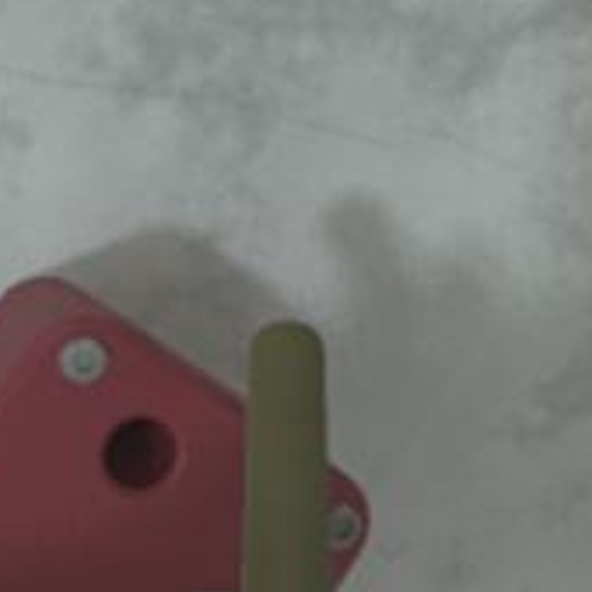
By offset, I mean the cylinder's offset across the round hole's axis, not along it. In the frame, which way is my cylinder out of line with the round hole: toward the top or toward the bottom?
top

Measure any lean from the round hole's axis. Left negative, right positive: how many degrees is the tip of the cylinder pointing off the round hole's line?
16°

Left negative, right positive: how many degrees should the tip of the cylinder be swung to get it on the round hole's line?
-16°

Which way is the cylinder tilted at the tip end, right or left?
Right

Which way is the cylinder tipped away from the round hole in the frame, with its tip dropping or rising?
rising

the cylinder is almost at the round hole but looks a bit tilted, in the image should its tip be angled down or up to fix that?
its tip should be angled down.

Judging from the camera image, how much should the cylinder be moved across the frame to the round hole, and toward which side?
14.3 mm toward the left
